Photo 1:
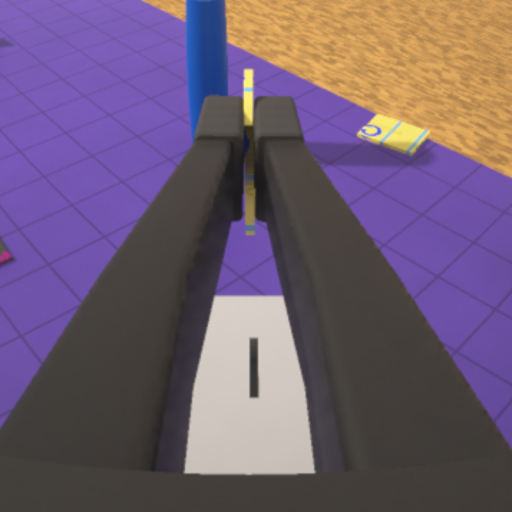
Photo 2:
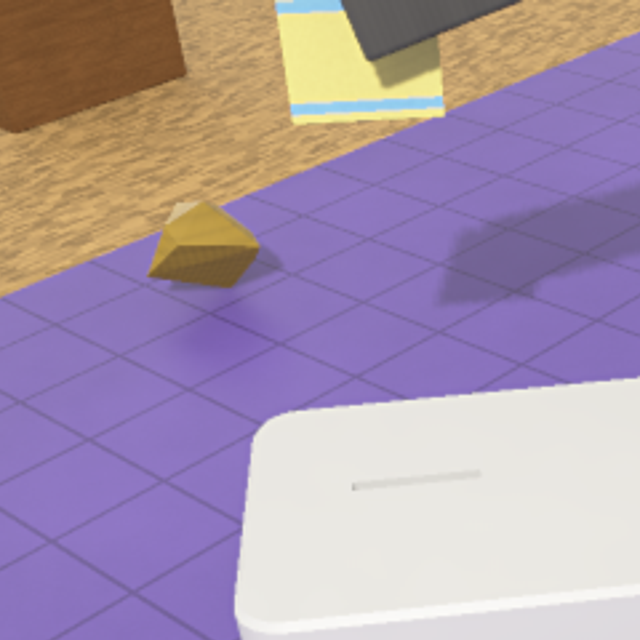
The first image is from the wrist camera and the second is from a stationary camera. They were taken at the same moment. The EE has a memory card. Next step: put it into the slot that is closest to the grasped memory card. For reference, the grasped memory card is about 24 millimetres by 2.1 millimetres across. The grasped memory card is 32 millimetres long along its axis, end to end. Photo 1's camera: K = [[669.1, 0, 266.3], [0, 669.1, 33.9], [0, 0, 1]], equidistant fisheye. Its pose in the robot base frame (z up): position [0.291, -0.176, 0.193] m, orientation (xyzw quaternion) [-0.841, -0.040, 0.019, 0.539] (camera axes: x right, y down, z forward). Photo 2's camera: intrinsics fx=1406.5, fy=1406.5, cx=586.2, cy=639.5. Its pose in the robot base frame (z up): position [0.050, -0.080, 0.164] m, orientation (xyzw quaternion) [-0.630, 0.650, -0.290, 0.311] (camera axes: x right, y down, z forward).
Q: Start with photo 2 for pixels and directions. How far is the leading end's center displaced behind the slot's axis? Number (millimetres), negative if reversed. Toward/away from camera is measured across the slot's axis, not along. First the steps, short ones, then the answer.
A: Photo 2: leading end at (369,118), slot at (416,480)
Photo 1: leading end at (250,202), slot at (253,366)
Let g be the gap along the axis, d the offset away from photo 2's camera, and s the offset to the right in photo 2
s ≈ 0.4 mm
In photo 2 it looks 57.9 mm out along the axis: 0.84 g + 0.54 d = 57.9
In photo 1 it looks -0.9 mm across the axis (right is positive): 1.0 d + 0.05 s = -0.9
Solving: g = 69.5 mm, d = -0.9 mm
Answer: -0.9

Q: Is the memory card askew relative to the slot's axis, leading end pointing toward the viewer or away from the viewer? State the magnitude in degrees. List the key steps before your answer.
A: Leading end at (369,118)
10 mm back along its center line: (362,54)
If it were straight, that would be at (360,54)
The difference has a component of 0.2 px toward the viewer
At about 1.99 px/mm, that's 0.2 / 1.99 = 0.1 mm
Its top leans asin(0.1 / 10) = 1° that way, so its leading end points away from the viewer
Answer: away, 1°

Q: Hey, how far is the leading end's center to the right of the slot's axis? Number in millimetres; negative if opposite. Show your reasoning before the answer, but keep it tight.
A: Leading end at (369,118), slot at (416,480)
Gap along the axis ≈ 69.4 mm
Pushed straight in, it lands at (419,482)
Its miss has a component of 2.3 px to the right
Scale that way ≈ 5.24 px/mm
Offset = 2.3 / 5.24 = 0.4 mm
Answer: 0.4
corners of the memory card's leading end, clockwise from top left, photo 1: (246,173), (254,173), (254,235), (245,235)
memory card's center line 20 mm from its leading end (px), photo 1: (249,138)
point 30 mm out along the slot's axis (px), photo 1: (253,305)
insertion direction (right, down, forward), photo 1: [-0.01, 0.91, 0.42]
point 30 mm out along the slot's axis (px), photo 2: (396,338)
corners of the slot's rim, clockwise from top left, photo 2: (351,482), (480,469), (481,477), (351,490)
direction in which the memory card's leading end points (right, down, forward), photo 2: [0.01, 0.76, 0.64]
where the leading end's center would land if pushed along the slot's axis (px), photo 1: (250,367)

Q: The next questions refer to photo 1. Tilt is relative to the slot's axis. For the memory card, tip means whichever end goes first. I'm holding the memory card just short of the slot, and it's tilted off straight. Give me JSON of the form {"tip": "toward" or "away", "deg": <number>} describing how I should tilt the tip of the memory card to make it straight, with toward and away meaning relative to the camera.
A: {"tip": "toward", "deg": 2}

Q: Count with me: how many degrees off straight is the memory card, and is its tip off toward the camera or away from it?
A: 2 degrees, away from the camera.

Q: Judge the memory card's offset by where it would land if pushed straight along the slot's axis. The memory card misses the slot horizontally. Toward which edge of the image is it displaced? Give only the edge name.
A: left

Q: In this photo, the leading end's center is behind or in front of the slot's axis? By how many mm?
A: in front, 0.5 mm
